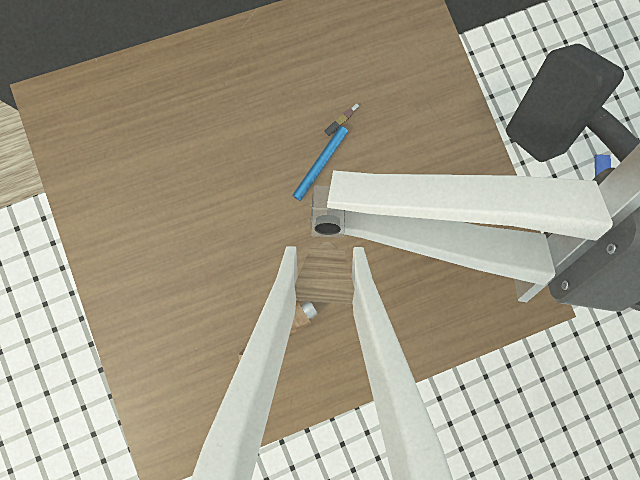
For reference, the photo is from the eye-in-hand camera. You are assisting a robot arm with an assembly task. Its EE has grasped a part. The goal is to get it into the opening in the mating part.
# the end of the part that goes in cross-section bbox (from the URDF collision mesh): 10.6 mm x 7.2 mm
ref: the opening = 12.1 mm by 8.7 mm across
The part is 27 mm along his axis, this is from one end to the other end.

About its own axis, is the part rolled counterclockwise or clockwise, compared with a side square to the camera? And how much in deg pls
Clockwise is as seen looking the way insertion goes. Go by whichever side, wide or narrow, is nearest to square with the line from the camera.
1° counterclockwise
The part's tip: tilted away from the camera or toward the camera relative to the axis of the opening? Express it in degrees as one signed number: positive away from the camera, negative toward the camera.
-3
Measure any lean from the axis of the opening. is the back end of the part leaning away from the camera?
yes
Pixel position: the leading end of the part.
(327, 243)
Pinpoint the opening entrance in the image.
(327, 229)
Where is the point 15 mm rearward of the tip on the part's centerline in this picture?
(325, 271)
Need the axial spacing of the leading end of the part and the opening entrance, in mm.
8.6
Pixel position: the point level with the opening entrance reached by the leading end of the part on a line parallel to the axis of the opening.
(328, 229)
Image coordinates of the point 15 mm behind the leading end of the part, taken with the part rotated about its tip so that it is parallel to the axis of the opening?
(326, 270)
